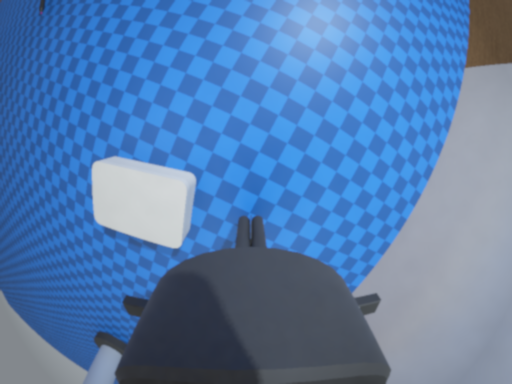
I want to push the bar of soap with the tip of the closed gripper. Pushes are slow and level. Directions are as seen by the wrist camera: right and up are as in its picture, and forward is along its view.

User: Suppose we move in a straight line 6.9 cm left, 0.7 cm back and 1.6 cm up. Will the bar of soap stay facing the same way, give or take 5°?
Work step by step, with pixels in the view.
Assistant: The push goes from (250, 225) to (164, 205).
In the view, it goes mostly left.
The center of mass is at (140, 199).
The push's line passes through the center of mass.
Pushing left, through the center of mass, slides it with almost no turn.
Answer: Yes.
